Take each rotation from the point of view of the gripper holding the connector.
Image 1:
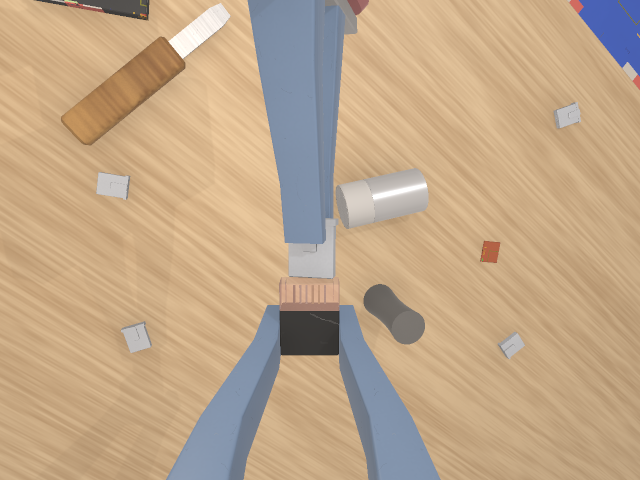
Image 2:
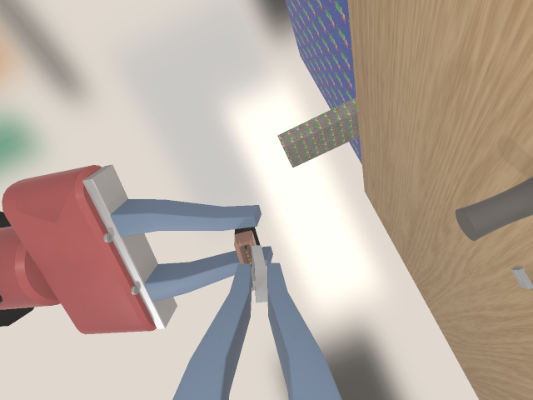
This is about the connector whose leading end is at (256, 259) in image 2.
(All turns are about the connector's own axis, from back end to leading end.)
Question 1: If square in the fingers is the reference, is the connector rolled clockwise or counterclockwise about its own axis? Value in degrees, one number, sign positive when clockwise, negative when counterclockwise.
0.0
